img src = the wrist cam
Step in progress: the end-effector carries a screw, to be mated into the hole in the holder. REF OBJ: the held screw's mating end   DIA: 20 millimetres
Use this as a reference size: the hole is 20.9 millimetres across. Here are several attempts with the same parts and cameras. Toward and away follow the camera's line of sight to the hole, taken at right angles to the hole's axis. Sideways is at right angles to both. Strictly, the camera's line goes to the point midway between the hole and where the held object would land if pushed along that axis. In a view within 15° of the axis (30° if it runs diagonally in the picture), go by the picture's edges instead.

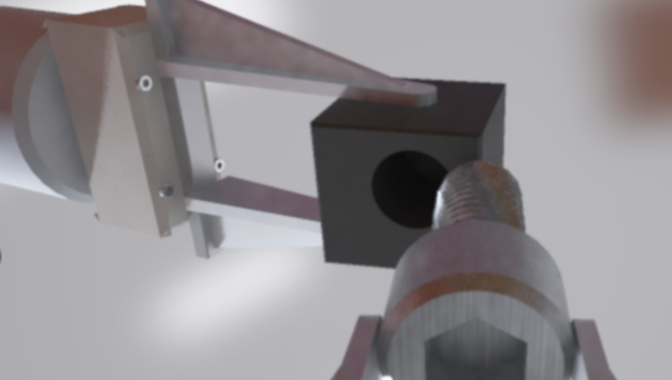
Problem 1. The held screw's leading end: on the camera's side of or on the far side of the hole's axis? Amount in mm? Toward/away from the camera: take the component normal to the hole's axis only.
Camera's side, 7.8 mm
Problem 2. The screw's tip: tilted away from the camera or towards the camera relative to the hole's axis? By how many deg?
Away, 4°
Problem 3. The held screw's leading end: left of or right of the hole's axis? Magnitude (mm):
Right, 15.1 mm
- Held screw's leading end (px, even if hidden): (479, 198)
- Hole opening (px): (413, 190)
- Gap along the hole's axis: 3.5 mm

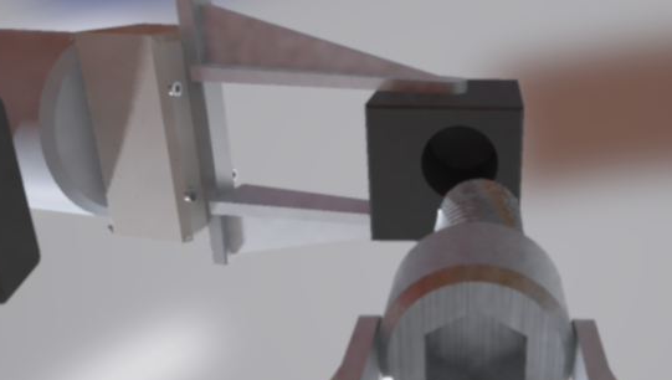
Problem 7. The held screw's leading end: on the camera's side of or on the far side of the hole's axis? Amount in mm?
Far side, 5.3 mm
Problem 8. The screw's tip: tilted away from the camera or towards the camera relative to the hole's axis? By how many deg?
0°
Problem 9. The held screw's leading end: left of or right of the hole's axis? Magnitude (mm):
Right, 6.0 mm
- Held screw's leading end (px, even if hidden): (479, 217)
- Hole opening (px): (459, 163)
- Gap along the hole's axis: 25.9 mm

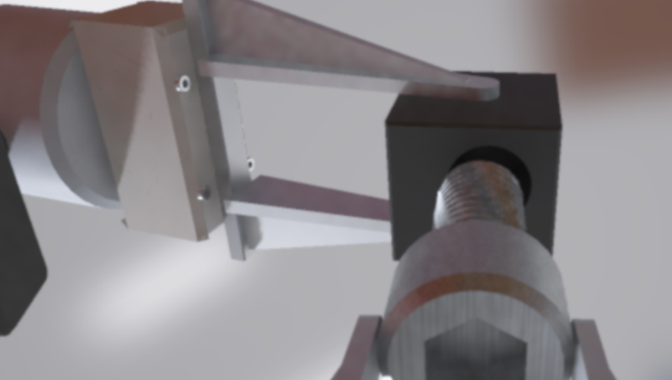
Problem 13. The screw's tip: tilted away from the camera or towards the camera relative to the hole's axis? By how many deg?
Away, 2°
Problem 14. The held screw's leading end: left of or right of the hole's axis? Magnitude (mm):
Left, 1.8 mm
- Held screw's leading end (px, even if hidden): (479, 198)
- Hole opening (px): (489, 185)
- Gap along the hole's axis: 7.5 mm

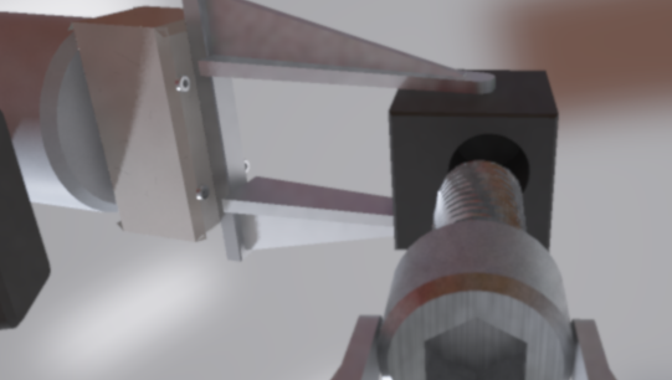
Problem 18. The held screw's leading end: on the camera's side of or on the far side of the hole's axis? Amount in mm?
Far side, 0.3 mm
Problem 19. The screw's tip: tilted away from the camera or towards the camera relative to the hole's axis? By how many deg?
0°
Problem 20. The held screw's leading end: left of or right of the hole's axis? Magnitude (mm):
Left, 2.2 mm
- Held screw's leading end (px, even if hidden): (479, 198)
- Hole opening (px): (489, 172)
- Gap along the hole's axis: 15.3 mm
